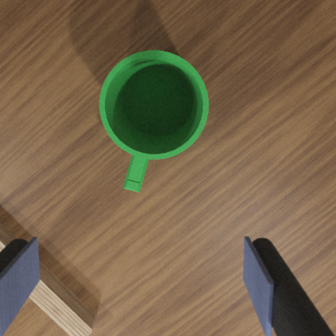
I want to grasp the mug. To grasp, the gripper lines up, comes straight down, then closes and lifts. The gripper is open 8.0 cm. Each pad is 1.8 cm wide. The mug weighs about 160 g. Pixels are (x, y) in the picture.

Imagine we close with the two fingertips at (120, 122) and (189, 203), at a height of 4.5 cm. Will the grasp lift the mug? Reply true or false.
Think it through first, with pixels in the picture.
Way in: a finger hits the mug at (107, 132).
Answer: false
